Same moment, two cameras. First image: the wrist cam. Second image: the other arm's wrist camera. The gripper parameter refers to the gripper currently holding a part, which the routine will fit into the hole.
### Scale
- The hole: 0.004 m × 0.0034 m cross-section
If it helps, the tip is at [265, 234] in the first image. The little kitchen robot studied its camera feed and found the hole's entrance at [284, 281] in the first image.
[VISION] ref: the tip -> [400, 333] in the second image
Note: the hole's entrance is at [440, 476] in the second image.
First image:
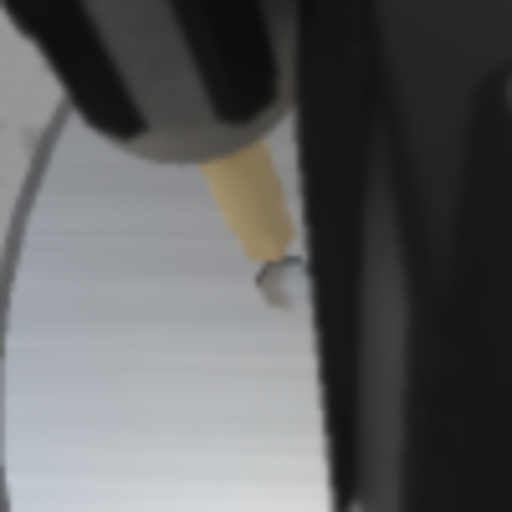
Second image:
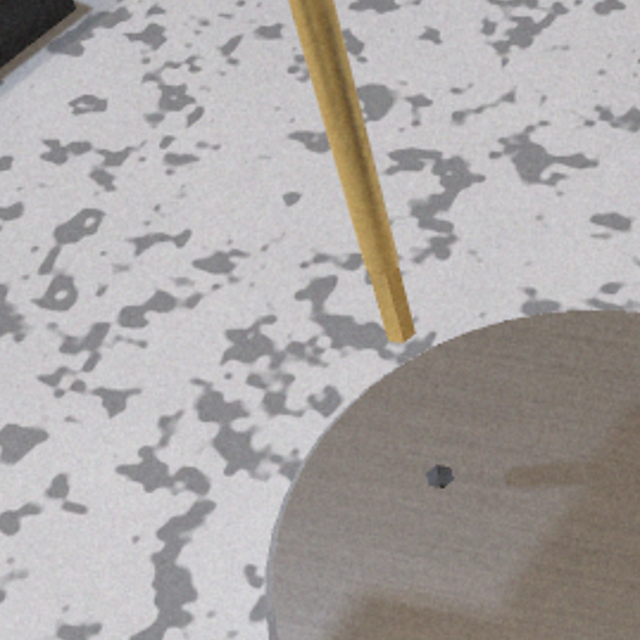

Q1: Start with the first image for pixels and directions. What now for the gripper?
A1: Tilt the part's back end 3 degrees to the right, pivoting on its tip. Move the part 1 mm to the right and 1 mm toward the top of the picture. Then guide it straight in.
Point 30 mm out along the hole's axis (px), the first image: [283, 208]
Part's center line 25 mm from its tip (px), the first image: [235, 159]
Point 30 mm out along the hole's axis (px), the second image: [409, 309]
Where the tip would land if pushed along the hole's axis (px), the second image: [430, 481]
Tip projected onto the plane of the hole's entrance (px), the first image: [268, 297]

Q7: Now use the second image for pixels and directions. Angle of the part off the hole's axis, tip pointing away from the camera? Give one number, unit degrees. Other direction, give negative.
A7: -1
